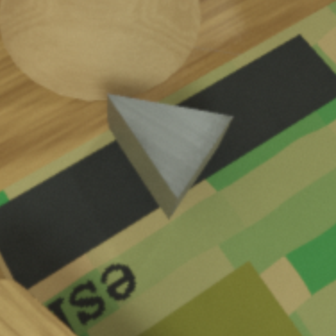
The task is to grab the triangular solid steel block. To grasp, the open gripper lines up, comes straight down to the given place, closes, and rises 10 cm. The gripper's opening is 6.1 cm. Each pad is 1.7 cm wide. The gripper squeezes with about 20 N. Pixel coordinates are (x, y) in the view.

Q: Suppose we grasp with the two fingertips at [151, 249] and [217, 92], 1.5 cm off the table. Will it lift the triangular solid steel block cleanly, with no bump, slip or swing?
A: Yes
